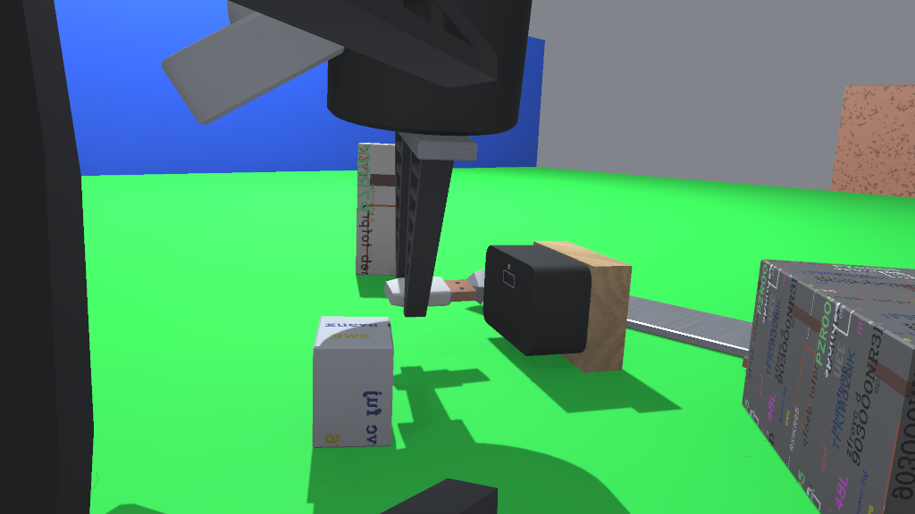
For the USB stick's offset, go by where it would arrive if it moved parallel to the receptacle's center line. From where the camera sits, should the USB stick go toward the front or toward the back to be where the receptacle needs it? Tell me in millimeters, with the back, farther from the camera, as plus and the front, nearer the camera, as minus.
-2.6 mm
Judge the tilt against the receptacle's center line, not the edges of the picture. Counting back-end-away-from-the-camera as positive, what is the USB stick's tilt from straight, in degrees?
-3.8 degrees
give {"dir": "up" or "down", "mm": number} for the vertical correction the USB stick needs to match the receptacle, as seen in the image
{"dir": "up", "mm": 4.4}
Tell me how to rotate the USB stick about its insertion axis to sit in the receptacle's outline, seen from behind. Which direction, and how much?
Counterclockwise, 13.1 degrees
